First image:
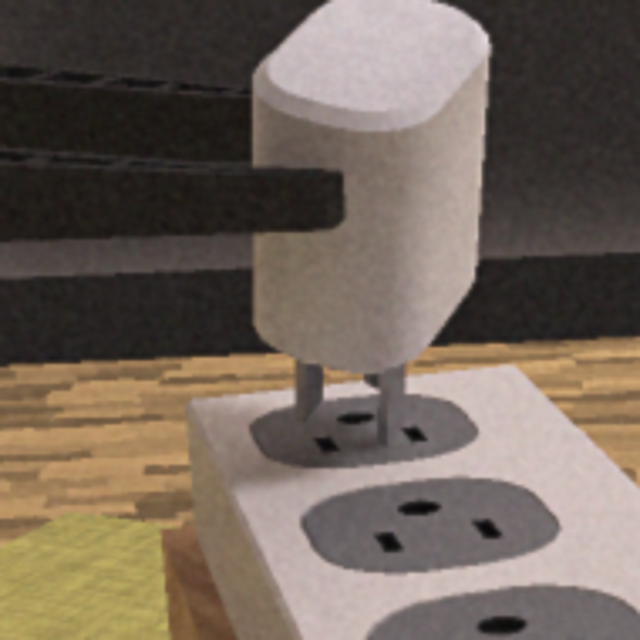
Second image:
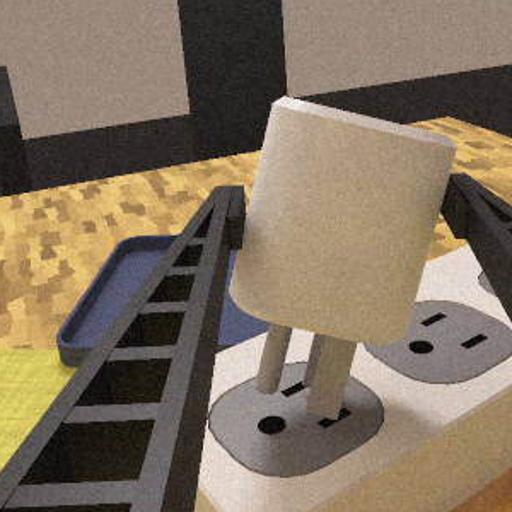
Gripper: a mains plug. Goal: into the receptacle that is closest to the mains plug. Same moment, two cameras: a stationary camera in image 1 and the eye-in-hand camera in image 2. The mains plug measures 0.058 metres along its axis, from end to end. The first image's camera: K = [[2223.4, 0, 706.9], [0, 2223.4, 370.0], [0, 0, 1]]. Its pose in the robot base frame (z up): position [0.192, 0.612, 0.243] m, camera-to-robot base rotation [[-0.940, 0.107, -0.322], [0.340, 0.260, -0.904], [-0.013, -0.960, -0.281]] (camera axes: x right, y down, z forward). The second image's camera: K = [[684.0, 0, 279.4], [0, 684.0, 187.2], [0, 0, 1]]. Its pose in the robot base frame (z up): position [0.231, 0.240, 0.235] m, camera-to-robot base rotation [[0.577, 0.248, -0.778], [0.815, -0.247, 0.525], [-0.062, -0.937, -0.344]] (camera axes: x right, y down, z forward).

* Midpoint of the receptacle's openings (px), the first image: (363, 429)
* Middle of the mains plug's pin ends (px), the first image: (363, 403)
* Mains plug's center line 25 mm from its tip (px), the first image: (368, 260)
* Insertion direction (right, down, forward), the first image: [0.01, 0.96, 0.28]
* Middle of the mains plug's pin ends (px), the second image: (293, 396)
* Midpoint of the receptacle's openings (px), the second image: (295, 412)
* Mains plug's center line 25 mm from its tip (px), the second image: (323, 279)
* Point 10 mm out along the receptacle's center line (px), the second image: (292, 371)
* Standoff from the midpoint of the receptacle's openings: 3.9 mm
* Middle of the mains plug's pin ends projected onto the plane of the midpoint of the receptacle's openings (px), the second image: (294, 412)
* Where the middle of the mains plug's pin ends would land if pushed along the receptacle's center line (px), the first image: (365, 429)

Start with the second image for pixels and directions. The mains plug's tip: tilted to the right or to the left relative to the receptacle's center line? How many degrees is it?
17° left

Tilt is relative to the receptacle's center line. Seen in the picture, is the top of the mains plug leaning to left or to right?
right

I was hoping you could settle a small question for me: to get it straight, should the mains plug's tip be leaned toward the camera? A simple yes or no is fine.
No

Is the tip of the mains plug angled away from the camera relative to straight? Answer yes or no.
no

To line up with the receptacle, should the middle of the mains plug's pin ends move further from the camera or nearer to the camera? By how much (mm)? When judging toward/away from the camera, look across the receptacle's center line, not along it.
0.2 mm nearer

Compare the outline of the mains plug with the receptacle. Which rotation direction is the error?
Clockwise
